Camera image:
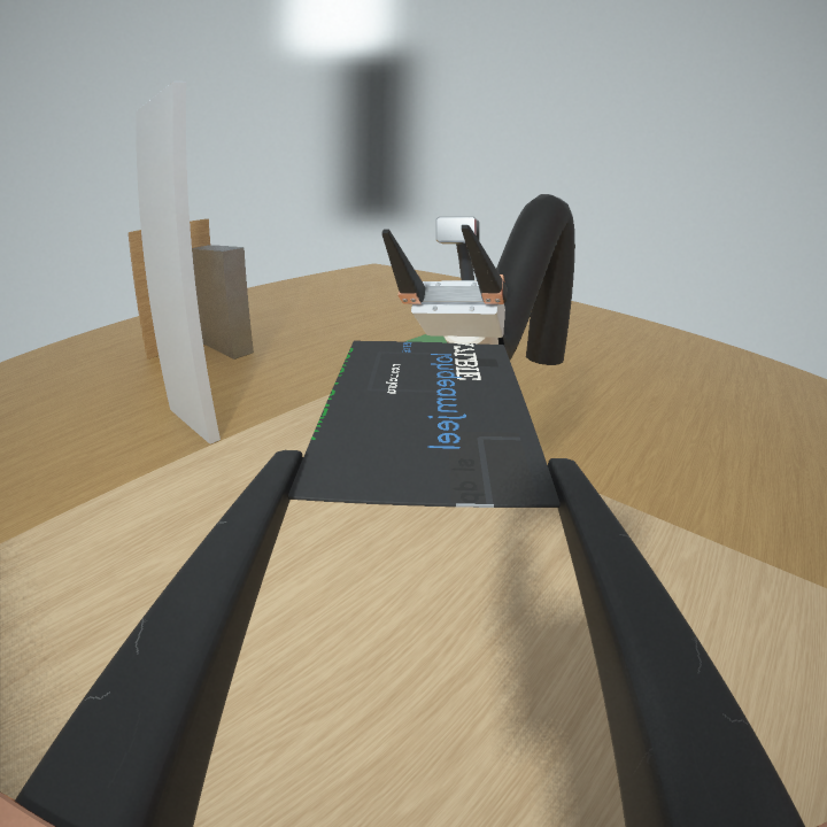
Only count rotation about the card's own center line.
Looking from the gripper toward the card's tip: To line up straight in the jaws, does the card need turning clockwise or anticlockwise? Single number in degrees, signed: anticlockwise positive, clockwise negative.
0

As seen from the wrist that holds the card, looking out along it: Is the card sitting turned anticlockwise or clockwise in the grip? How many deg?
0°
